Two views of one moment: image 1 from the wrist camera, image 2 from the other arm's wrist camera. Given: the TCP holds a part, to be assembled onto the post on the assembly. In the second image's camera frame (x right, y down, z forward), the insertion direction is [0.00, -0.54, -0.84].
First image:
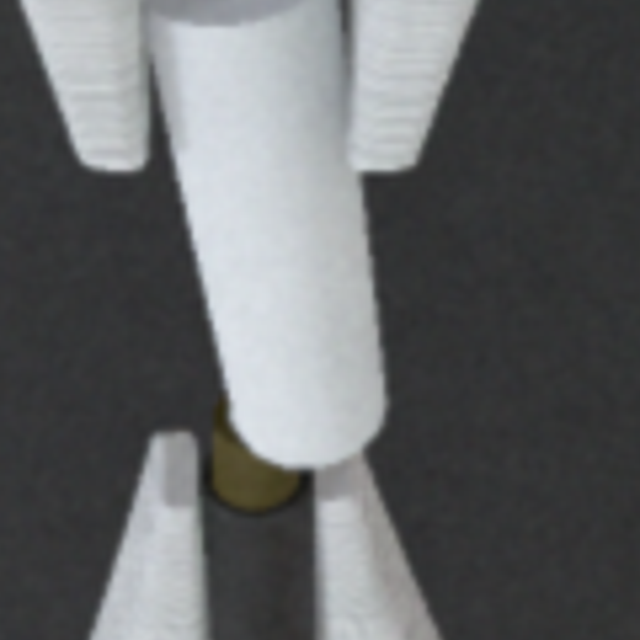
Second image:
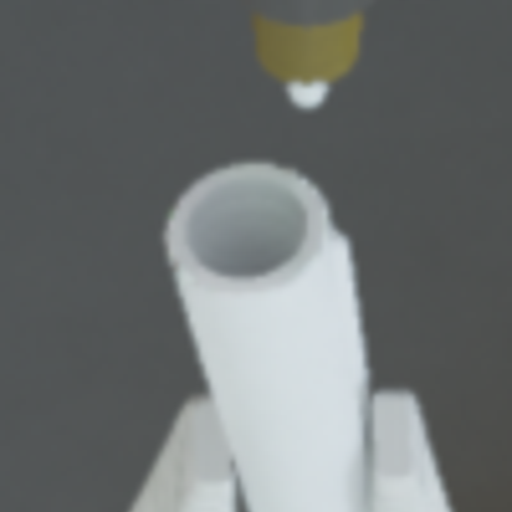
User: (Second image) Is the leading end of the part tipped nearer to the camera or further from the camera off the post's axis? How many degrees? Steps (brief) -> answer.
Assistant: Leading end at (246, 227)
50 mm back along its center line: (307, 483)
If it were straight, that would be at (261, 465)
The difference has a component of 21.0 px nearer to the camera
At about 8.26 px/mm, that's 21.0 / 8.26 = 2.5 mm
Its rear end leans asin(2.5 / 50) = 3° that way, so its leading end points further from the camera
Answer: 3 deg further

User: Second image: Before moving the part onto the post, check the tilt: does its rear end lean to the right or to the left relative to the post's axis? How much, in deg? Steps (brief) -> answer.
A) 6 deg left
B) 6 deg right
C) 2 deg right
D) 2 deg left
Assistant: Leading end at (246, 227)
50 mm back along its center line: (307, 483)
If it were straight, that would be at (261, 465)
The difference has a component of 45.2 px to the right
At about 9.03 px/mm, that's 45.2 / 9.03 = 5.0 mm
Its rear end leans asin(5.0 / 50) = 6° that way, so its leading end points to the left
Answer: B

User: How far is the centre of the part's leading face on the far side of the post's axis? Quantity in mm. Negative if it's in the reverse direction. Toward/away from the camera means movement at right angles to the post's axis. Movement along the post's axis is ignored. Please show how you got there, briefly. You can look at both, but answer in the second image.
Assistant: The second image: leading end at (246, 227), post at (307, 92)
The first image: leading end at (310, 407), post at (251, 374)
Let g be the gap along the axis, d the offset away from the second image's camera, and s the offset to the right in the second image
s ≈ -5.4 mm
In the second image it looks 11.4 mm out along the axis: 0.6 g - 0.8 d - 0.03 s = 11.4
In the first image it looks -3.3 mm out along the axis: 0.66 g + 0.75 d + 0.01 s = -3.3
Solving: g = 6.0 mm, d = -9.6 mm
Answer: -9.6

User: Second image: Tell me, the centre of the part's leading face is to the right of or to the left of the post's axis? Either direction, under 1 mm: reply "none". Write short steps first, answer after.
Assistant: Leading end at (246, 227), post at (307, 92)
Gap along the axis ≈ 6.0 mm
Pushed straight on, it lands at (244, 187)
Its miss has a component of 65.1 px to the left
Scale that way ≈ 12.04 px/mm
Offset = 65.1 / 12.04 = 5.4 mm
Answer: Left
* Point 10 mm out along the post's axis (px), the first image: (247, 303)
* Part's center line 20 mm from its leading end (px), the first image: (285, 261)
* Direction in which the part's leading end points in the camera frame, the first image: [0.12, 0.61, 0.78]
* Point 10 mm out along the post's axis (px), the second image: (307, 158)
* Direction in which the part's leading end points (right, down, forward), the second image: [-0.10, -0.58, -0.81]
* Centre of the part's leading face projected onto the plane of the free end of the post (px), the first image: (310, 449)
